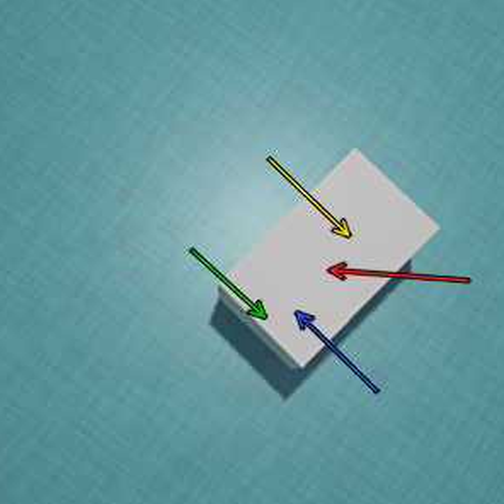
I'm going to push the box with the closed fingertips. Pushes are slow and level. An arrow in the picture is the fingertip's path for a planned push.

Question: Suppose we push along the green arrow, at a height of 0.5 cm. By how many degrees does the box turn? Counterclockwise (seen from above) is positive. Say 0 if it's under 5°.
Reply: 43
